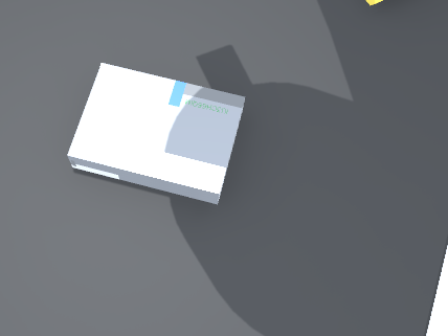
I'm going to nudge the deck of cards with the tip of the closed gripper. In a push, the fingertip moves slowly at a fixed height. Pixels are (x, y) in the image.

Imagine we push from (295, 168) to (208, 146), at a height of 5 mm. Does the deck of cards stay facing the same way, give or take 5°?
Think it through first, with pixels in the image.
In the image, it goes mostly left.
The center of mass is at (158, 132).
The push's line passes through the center of mass.
Pushing left, through the center of mass, slides it with almost no turn.
Answer: Yes.
